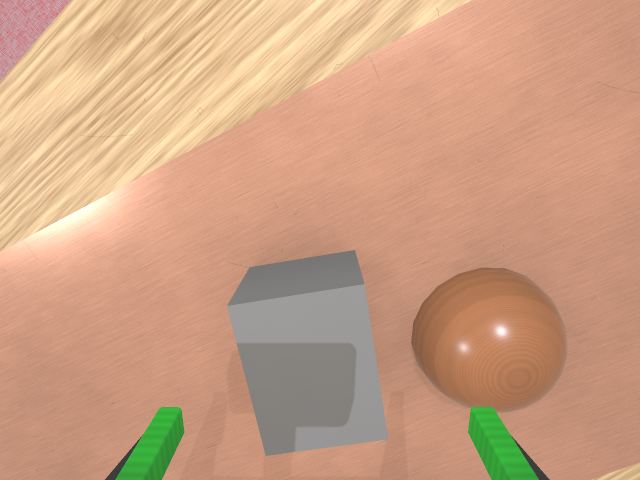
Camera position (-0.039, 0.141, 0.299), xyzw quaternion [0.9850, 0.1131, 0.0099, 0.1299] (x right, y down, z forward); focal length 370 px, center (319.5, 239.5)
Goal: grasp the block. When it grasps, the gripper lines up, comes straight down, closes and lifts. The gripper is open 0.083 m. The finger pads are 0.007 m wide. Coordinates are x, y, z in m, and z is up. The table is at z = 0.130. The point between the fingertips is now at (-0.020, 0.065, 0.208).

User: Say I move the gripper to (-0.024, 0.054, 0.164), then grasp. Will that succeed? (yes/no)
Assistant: yes

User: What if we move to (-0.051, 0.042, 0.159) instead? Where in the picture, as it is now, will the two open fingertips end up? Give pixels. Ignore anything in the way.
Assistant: (148, 365) and (339, 364)

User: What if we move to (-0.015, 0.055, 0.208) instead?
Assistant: (198, 450) and (475, 451)

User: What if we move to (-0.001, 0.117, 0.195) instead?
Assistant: (289, 253) and (572, 252)

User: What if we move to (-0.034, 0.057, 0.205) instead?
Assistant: (141, 423) and (415, 422)

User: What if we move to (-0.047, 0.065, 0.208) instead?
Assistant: (92, 401) and (380, 401)

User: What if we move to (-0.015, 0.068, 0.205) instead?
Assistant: (206, 404) and (484, 404)
